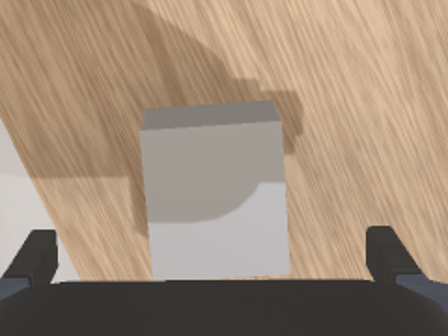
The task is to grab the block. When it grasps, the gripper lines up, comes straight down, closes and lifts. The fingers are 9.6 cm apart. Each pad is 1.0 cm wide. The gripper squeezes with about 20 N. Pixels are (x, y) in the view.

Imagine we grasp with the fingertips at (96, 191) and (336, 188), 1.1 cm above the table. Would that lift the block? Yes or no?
Yes
